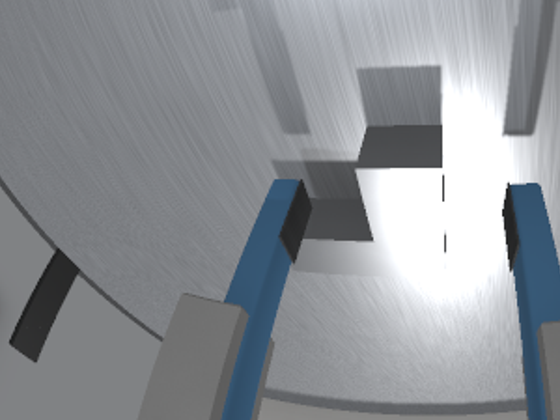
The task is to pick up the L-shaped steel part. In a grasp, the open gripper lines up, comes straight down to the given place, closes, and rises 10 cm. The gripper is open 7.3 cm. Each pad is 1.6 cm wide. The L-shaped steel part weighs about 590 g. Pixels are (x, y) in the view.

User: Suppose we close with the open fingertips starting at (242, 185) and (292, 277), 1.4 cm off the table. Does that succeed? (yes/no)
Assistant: no
